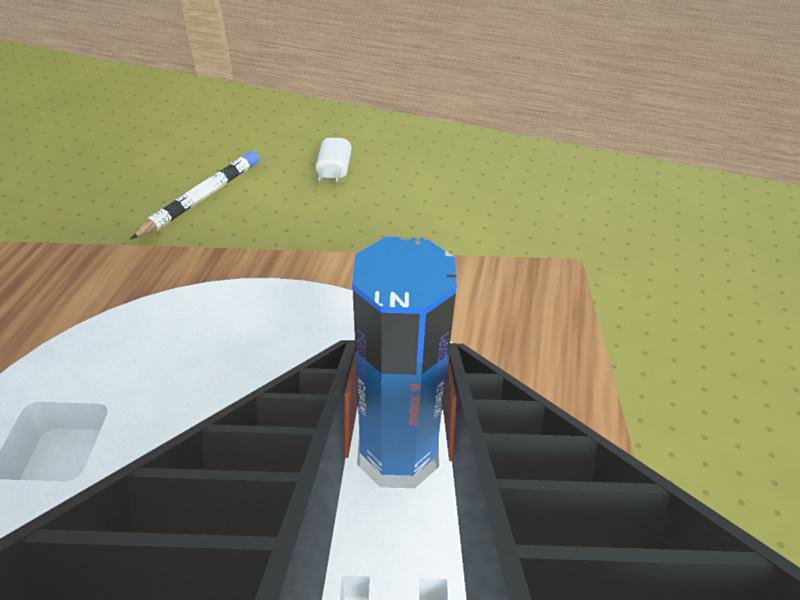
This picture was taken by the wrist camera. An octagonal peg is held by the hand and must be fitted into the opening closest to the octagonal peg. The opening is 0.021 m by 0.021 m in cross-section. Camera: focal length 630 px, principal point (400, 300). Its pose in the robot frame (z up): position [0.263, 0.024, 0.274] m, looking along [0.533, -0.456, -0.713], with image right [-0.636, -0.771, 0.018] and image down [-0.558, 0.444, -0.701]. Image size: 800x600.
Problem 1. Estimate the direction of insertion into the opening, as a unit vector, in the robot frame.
[0.00, 0.00, -1.00]
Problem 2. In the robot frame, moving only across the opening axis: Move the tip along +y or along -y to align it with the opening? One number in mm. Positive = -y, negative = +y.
0
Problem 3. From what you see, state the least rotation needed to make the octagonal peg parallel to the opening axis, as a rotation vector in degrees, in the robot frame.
[0, 0, 0]
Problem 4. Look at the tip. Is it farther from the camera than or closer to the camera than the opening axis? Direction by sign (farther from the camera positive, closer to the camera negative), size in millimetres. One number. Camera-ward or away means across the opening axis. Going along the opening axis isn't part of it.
0
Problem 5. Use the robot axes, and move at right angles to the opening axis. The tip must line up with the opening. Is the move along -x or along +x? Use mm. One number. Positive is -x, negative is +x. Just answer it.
0
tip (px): (398, 441)
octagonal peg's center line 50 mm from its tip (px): (403, 303)
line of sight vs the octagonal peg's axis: 32°
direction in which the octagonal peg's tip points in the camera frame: [-0.02, 0.70, 0.72]
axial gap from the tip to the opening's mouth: 5 mm
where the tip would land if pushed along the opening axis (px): (398, 451)
